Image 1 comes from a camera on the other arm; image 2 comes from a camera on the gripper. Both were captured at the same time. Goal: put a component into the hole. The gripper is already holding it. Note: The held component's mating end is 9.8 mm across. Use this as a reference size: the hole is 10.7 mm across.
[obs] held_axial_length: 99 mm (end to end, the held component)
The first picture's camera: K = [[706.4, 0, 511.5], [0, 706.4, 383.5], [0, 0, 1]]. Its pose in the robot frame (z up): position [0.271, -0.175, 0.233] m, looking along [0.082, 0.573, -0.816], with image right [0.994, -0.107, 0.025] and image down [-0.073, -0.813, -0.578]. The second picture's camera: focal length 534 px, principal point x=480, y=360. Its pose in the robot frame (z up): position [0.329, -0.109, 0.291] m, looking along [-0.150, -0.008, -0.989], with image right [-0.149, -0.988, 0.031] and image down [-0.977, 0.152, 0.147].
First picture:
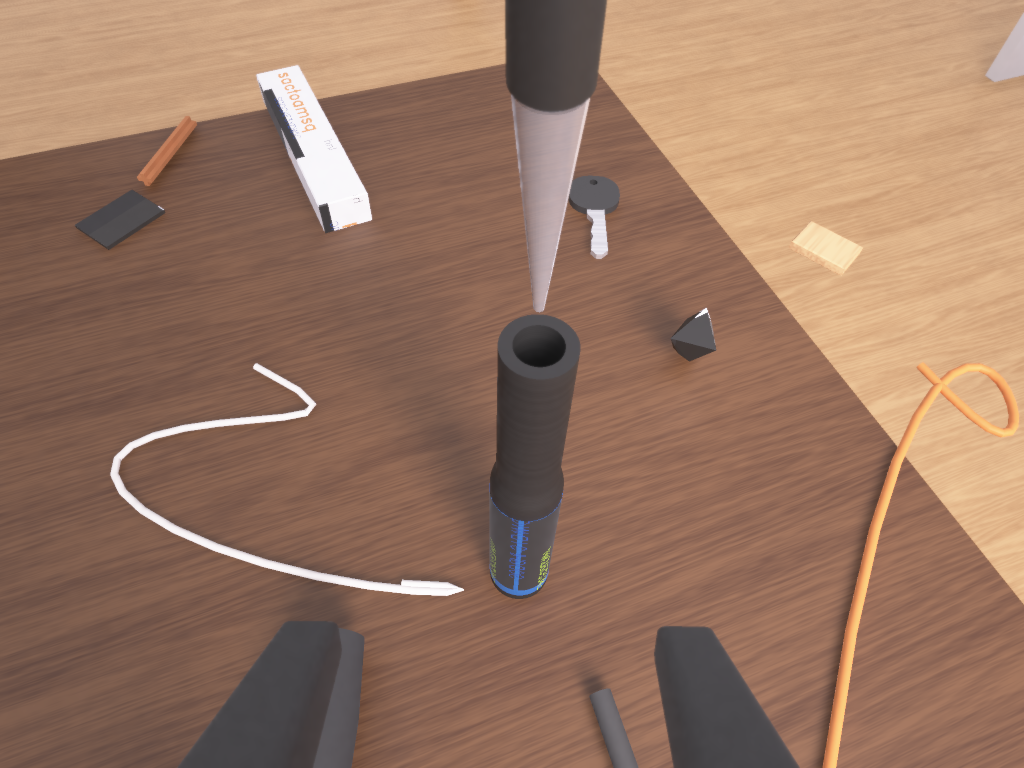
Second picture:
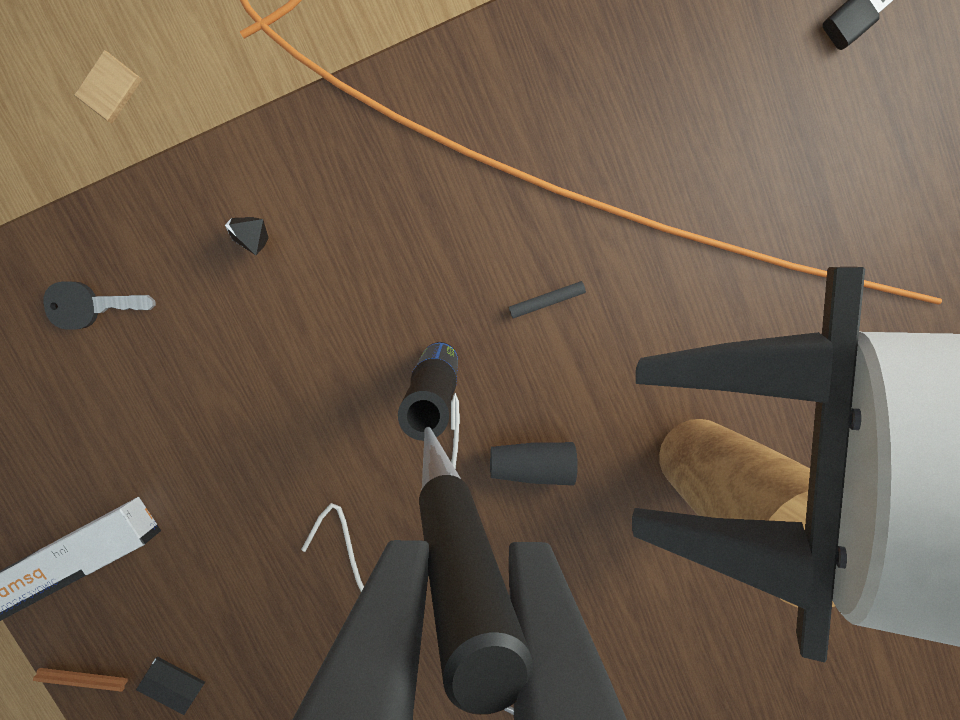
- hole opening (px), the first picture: x=539, y=345
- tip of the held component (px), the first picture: x=538, y=307
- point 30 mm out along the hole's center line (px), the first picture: x=549, y=231
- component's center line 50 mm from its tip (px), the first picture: x=551, y=71
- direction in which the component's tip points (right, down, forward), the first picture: [0.00, 0.46, 0.89]
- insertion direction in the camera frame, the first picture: [-0.02, 0.58, 0.82]
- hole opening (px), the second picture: x=423, y=416
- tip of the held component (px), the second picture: x=427, y=430
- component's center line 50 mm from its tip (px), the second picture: x=445, y=501
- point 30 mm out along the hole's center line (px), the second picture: x=415, y=444
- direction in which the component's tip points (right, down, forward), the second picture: [-0.17, -0.17, 0.97]
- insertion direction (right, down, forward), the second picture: [-0.03, -0.15, 0.99]
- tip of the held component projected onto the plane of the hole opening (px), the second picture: x=430, y=418
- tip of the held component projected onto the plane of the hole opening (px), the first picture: x=534, y=354
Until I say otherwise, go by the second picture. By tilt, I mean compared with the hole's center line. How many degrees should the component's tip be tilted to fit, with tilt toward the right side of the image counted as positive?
8.0°
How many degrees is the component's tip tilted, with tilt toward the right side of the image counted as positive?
-8.0°
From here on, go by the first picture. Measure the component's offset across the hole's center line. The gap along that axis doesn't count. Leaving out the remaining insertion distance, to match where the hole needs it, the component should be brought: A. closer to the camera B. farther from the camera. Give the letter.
B
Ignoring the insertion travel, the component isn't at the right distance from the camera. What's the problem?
It's too close to the camera.
